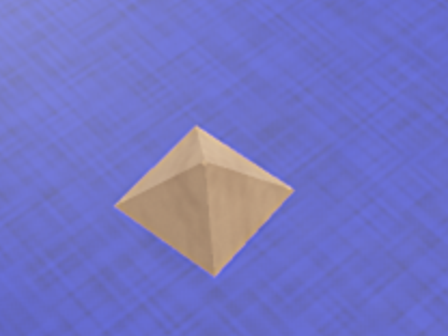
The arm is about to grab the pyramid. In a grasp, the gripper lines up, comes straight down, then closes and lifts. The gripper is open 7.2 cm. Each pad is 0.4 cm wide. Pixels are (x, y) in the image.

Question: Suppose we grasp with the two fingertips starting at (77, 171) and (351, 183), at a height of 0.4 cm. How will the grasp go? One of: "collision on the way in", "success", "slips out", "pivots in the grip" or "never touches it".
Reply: slips out
